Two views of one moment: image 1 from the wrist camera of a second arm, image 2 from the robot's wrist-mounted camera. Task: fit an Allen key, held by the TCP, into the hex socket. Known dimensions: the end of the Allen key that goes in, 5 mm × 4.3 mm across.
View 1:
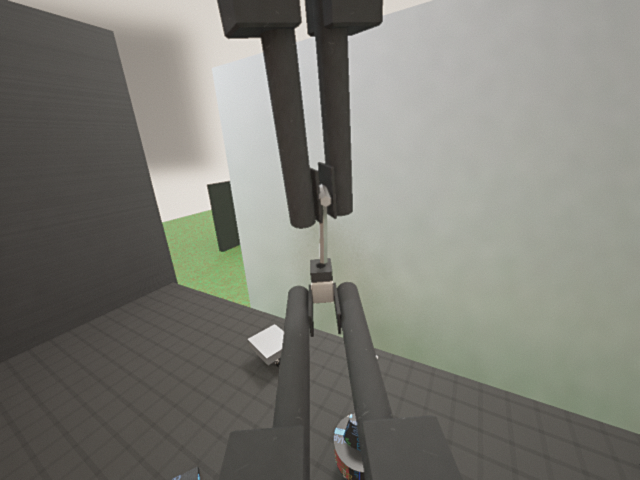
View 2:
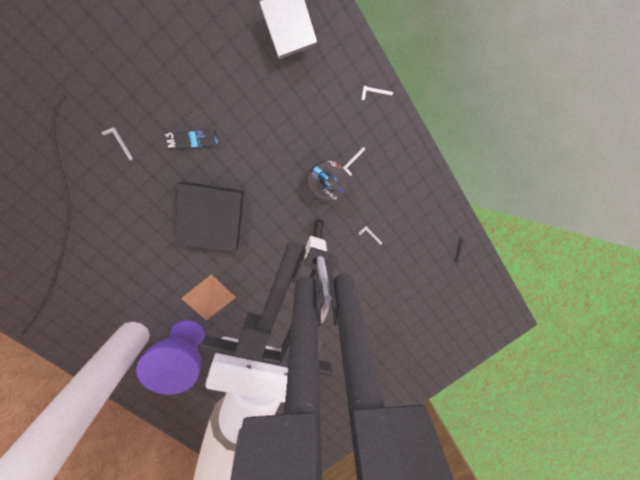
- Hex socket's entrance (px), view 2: [316, 261]
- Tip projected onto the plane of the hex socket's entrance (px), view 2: [320, 258]
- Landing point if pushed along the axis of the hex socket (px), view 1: [323, 262]
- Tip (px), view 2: [320, 258]
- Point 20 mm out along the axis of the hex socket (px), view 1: [318, 235]
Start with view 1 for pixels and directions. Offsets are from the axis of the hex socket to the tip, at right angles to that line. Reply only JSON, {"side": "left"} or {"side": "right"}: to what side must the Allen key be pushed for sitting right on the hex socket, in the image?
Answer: {"side": "left"}
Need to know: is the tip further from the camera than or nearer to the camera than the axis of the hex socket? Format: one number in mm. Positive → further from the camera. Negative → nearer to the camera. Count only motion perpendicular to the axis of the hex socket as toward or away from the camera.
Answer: 3.1
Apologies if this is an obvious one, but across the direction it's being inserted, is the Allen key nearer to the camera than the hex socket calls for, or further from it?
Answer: further
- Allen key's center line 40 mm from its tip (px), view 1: [322, 197]
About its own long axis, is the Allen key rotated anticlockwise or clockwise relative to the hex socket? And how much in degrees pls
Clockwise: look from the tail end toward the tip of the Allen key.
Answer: Hard to tell from this view: somewhere between 14 deg clockwise and 24 deg anticlockwise. A closer look or another angle would help.
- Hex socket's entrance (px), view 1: [320, 265]
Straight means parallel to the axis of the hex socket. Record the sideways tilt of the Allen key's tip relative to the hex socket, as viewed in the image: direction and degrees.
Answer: Left, 2°
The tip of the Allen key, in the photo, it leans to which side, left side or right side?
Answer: left
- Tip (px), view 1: [323, 261]
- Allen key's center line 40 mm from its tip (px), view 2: [326, 296]
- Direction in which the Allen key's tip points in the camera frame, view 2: [-0.09, -0.47, 0.88]
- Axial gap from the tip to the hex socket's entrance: 0.2 mm
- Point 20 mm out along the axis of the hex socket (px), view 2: [317, 278]
